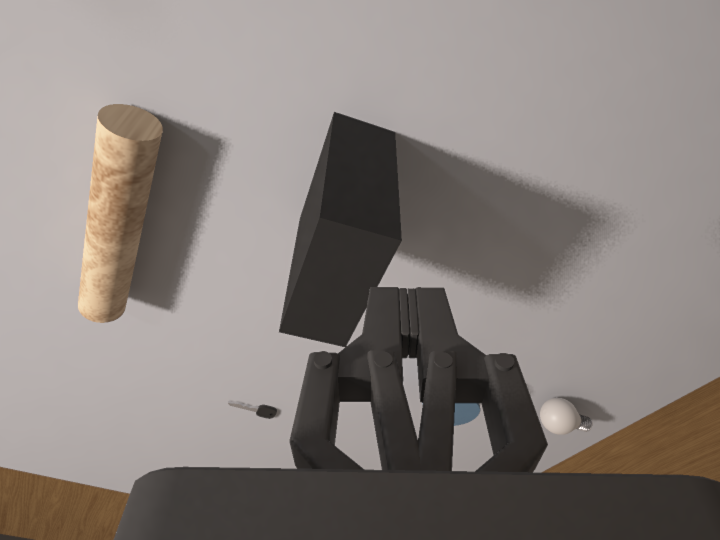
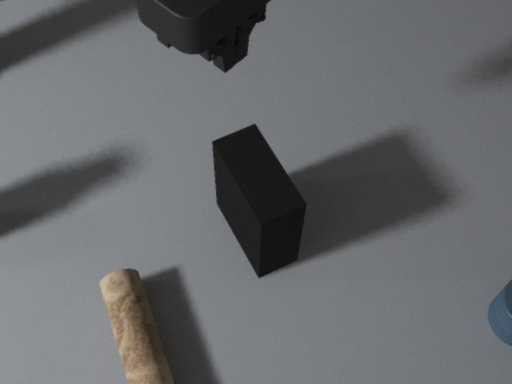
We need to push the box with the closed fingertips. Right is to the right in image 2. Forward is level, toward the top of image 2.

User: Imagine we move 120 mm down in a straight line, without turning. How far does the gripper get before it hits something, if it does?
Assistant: About 114 mm
